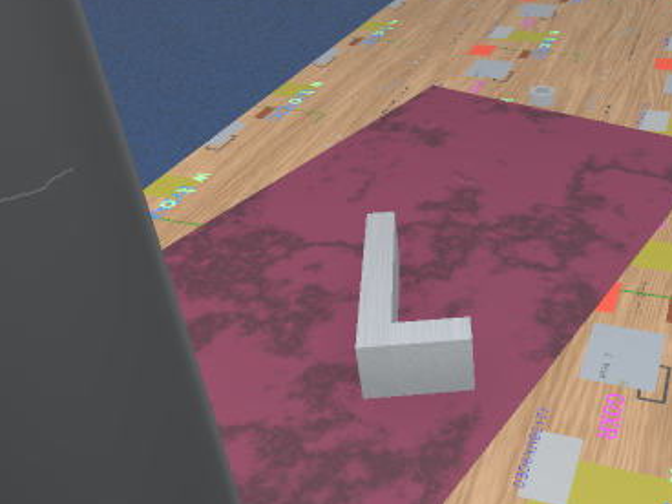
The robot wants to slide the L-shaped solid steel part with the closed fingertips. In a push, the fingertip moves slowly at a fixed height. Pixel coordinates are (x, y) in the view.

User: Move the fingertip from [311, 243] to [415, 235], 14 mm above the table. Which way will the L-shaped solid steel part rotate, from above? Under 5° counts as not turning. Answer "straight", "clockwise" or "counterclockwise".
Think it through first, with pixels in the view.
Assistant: In the view, it goes mostly right.
The center of mass is at [392, 309].
The push's line passes above the center of mass.
Pushing right, above the center of mass, turns it clockwise.
Answer: clockwise
